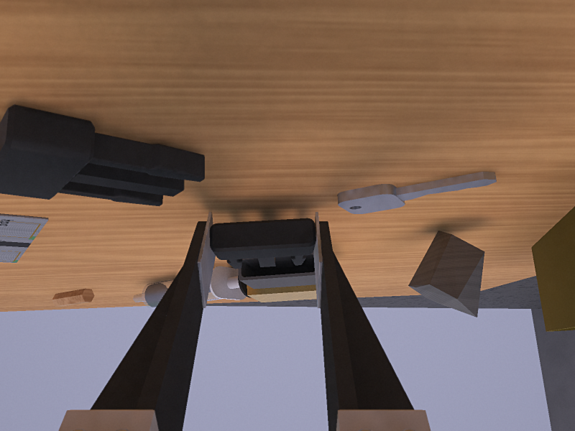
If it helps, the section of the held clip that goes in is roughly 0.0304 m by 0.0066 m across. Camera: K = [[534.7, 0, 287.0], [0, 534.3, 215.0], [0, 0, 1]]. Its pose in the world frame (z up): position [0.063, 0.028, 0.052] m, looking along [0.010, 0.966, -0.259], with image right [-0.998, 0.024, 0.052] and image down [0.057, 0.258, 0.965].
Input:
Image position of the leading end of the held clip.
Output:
(267, 258)
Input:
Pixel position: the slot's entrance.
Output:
(277, 265)
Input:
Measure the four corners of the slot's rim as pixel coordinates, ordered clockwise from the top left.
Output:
(240, 259), (314, 254), (316, 271), (241, 277)
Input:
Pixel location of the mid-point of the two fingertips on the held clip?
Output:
(264, 233)
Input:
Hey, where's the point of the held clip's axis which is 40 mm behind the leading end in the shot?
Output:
(263, 237)
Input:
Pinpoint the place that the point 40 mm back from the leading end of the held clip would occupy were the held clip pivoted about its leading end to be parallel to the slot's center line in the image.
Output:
(246, 238)
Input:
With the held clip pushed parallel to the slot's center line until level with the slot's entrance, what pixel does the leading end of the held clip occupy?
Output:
(271, 262)
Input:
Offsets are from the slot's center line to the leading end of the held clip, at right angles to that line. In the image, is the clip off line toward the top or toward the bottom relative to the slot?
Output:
Toward the top
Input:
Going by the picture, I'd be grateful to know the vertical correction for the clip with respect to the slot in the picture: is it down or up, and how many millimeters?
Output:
Down, 1.5 mm
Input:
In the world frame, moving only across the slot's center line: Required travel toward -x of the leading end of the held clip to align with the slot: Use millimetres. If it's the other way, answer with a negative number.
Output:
+2.8
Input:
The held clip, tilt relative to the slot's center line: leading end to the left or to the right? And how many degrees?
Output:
left, 8°
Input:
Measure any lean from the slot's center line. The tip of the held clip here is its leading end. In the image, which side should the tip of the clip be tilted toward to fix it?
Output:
Right
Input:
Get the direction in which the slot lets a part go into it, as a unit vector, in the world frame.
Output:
[-0.11, 0.99, 0.00]
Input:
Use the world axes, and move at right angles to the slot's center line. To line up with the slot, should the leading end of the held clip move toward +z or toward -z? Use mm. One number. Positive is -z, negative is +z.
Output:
-1.7
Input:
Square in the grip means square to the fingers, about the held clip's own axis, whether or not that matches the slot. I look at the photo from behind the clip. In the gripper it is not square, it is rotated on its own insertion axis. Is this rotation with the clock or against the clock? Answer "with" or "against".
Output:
against
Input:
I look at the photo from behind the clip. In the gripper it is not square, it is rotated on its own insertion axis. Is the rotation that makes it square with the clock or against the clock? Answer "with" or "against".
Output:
with
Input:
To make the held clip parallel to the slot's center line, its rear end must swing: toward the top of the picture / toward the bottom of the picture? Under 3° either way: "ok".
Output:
ok
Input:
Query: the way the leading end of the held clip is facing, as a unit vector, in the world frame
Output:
[0.02, 1.00, 0.00]
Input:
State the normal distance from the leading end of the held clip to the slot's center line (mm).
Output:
3.3 mm
